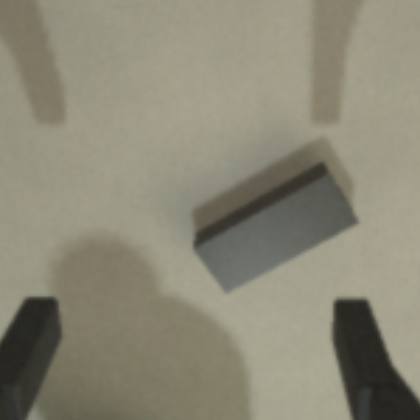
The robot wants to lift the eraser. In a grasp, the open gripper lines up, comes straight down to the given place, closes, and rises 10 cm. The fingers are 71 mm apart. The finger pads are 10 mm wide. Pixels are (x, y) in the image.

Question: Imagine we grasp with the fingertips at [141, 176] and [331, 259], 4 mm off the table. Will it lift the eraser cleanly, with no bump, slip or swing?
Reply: Yes.
